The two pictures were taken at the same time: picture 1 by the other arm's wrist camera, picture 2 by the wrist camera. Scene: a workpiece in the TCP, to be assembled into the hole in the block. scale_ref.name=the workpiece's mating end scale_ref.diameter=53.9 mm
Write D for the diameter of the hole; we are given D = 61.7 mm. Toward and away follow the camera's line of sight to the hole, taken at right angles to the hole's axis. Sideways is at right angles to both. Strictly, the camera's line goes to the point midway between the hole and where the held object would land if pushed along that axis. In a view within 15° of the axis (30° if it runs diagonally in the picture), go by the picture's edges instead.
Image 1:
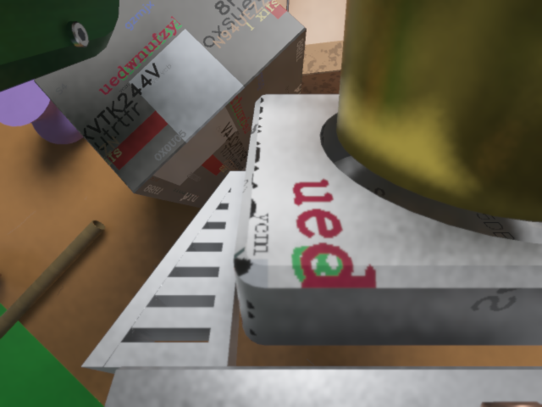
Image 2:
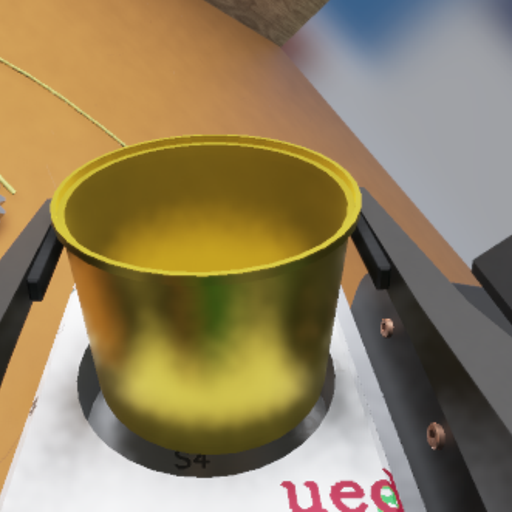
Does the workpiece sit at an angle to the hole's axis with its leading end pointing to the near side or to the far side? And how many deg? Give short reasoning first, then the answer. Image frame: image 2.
If it were straight, the workpiece would be seen about 48° from end-on
It's seen about 48° from end-on
Its back end leans 48 - 48 = 0°
So: 0°

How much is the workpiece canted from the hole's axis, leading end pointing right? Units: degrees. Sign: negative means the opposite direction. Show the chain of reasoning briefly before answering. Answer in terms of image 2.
Leading end at (211, 356)
30 mm back along its center line: (206, 249)
If it were straight, that would be at (206, 249)
The difference has a component of 0.0 px left
At about 4.5 px/mm, that's 0.0 / 4.5 = 0.0 mm
Its back end leans asin(0.0 / 30) = 0° that way
So: 0
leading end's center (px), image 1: (458, 139)
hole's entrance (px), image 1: (453, 144)
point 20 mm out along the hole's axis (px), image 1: (502, 44)
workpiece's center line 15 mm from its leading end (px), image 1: (496, 65)
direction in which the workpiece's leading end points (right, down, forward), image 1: [0.00, 0.77, 0.63]
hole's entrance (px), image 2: (205, 361)
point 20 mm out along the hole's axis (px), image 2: (202, 293)
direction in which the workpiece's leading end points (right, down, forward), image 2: [0.04, 0.93, 0.36]
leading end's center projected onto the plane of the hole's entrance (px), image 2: (211, 363)
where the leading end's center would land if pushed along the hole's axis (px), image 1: (455, 147)

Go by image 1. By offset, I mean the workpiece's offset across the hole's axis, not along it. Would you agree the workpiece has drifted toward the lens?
Yes

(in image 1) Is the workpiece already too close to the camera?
Yes
